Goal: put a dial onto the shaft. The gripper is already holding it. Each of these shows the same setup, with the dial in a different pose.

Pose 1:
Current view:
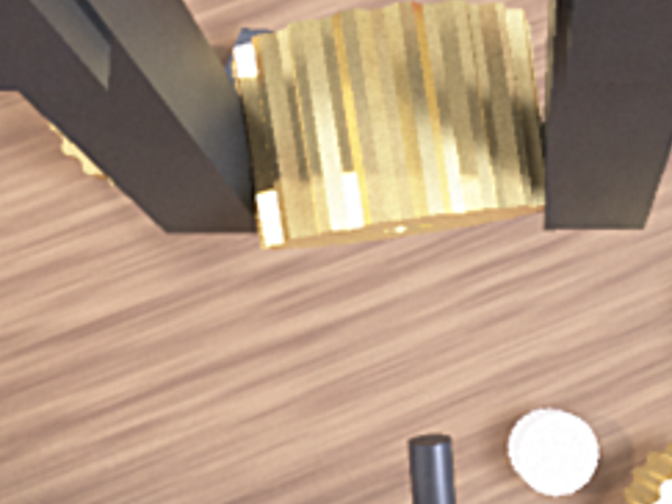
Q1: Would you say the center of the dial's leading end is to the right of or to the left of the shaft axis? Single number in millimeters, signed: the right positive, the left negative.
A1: -0.6

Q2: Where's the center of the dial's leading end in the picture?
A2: (408, 228)

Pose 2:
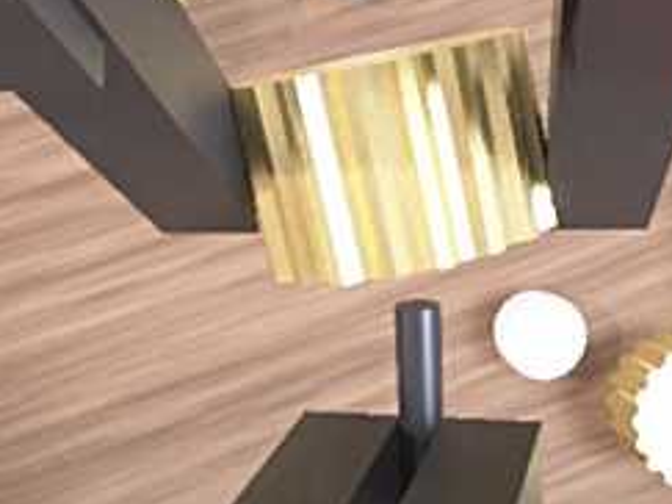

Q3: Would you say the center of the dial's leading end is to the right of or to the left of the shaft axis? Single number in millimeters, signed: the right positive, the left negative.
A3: 0.0

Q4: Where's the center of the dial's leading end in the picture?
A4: (415, 243)

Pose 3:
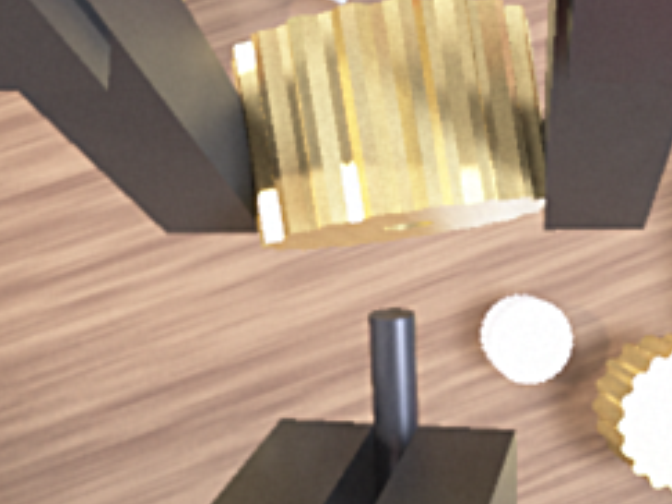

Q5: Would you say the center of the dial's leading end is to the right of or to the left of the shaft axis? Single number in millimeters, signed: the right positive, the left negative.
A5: +2.5

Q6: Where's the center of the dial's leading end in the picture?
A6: (409, 225)

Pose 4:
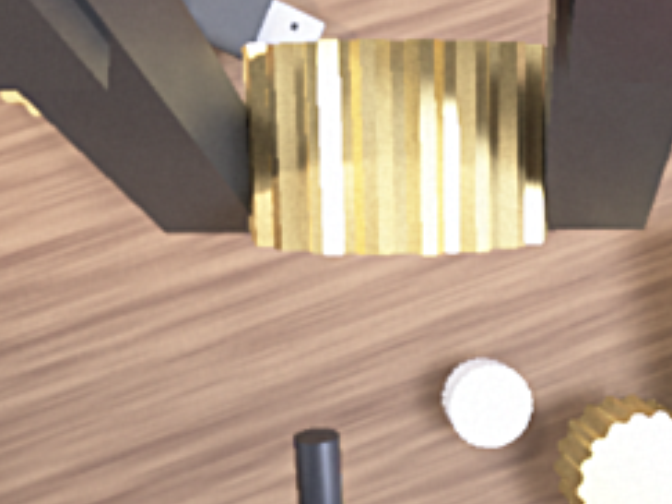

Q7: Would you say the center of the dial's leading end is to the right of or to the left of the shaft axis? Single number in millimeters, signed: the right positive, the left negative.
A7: +10.9

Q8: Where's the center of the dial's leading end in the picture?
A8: (400, 237)

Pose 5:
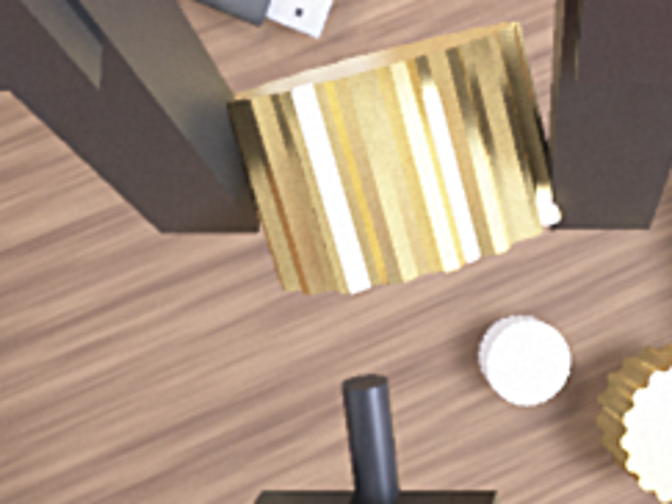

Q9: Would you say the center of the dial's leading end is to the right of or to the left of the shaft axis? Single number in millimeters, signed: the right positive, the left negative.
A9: +8.2

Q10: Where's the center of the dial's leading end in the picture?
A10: (420, 243)

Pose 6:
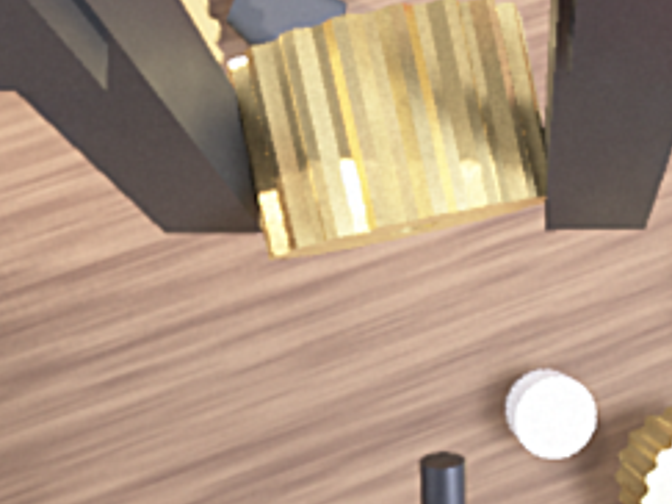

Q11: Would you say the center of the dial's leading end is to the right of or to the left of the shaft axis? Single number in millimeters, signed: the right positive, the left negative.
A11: -2.4

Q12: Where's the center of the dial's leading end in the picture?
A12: (414, 228)

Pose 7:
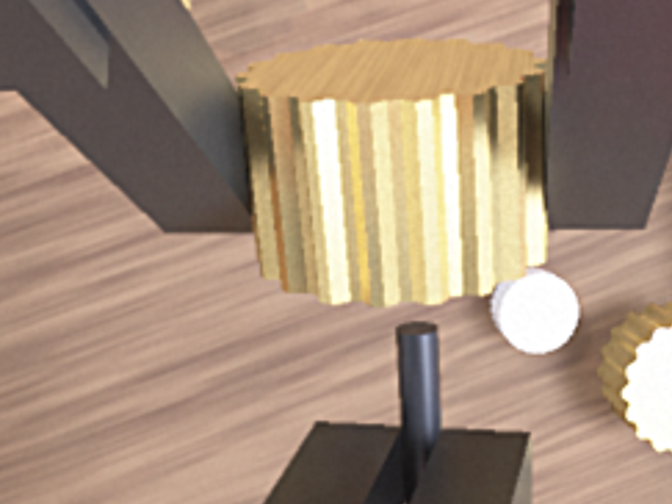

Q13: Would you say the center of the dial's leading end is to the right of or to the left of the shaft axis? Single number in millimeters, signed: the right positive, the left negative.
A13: -1.2

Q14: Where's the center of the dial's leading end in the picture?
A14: (403, 251)

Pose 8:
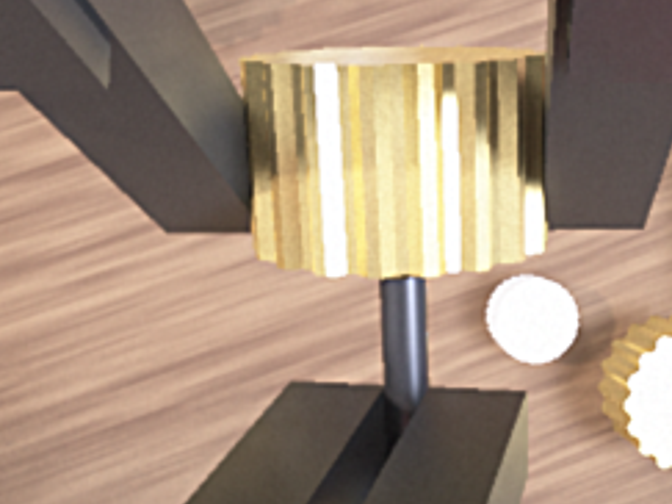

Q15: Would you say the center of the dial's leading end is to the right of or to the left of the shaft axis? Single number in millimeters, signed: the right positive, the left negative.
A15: 0.0

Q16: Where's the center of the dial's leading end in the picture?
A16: (401, 243)
